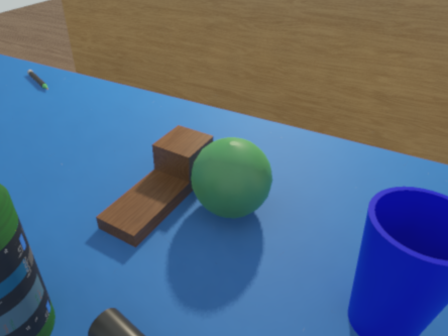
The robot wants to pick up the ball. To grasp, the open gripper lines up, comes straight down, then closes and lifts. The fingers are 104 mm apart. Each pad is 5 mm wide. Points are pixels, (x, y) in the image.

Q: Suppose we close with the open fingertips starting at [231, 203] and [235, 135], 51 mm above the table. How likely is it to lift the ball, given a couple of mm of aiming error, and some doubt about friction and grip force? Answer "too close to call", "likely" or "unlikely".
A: too close to call
